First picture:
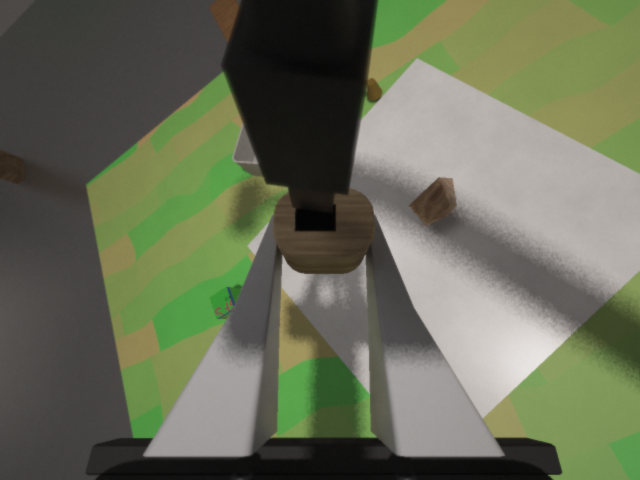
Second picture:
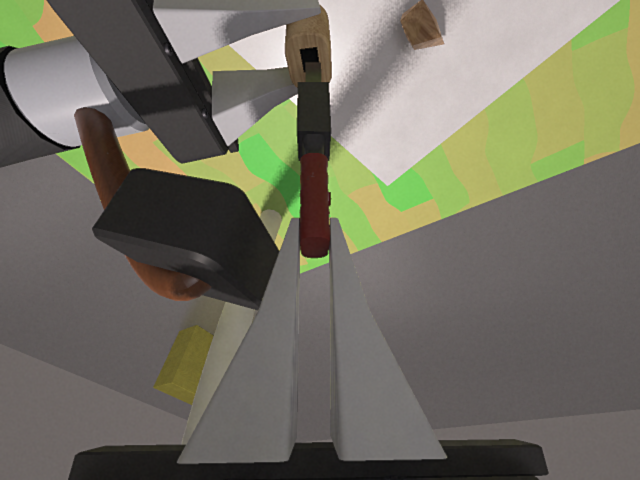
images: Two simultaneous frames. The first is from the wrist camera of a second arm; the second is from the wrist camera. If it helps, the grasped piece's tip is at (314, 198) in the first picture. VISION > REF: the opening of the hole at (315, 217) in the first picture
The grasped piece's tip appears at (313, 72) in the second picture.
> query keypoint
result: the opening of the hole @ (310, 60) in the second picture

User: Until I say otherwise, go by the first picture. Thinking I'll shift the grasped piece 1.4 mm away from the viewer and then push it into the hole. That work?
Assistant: No. That move goes the wrong way. Twist the grasped piece 8° anticlockwise, as seen from its back end. Move the grasped piece 1.4 mm toward the viewer. Then guide it straight in.
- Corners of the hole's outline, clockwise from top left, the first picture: (295, 203), (335, 203), (336, 231), (294, 231)
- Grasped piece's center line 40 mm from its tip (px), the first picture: (305, 57)
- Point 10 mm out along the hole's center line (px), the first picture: (314, 202)
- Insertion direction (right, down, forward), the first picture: [0.00, 0.29, 0.96]
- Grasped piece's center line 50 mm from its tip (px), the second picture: (314, 159)
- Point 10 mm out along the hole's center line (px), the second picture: (310, 74)
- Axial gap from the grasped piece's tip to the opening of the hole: 9.1 mm
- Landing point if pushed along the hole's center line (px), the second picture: (313, 59)
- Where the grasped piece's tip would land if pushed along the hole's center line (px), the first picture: (315, 212)

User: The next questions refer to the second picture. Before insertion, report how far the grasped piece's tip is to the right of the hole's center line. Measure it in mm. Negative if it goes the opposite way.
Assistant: 1.4

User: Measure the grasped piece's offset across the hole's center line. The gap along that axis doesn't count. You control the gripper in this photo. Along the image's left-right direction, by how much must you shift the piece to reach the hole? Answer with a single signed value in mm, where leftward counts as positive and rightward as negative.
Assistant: +1.4 mm
